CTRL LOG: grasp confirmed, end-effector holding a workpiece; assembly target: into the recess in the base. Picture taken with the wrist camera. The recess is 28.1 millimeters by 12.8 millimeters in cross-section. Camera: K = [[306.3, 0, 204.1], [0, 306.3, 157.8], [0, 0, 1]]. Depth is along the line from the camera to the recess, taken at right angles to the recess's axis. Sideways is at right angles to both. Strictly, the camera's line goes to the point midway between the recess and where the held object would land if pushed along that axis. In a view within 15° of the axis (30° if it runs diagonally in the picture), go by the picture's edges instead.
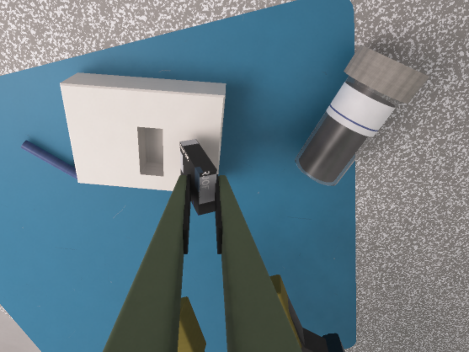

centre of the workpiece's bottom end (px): x=188, y=160
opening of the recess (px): x=150, y=152
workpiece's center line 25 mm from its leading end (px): x=205, y=189
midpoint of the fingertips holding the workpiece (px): x=202, y=185
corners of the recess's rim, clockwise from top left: x=137, y=126, x=162, y=128, x=163, y=176, x=140, y=174
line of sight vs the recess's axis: 32 deg
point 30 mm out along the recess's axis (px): x=135, y=185
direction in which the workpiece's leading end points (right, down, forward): [-0.34, -0.52, 0.78]
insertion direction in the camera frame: [0.07, -0.49, 0.87]
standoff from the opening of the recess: 4 mm
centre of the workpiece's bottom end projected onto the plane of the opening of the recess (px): x=188, y=156

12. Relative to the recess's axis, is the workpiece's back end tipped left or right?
right

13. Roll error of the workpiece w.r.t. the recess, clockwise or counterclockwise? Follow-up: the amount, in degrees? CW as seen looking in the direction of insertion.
counterclockwise, 2 deg

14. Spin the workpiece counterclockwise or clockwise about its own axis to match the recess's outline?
clockwise

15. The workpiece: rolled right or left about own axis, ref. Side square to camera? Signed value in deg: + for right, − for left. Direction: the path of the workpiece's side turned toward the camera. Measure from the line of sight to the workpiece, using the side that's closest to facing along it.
24

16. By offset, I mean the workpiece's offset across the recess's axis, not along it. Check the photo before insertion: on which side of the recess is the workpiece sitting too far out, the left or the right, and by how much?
The right, 19 mm

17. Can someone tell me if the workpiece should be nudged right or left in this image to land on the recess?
It should be nudged left.
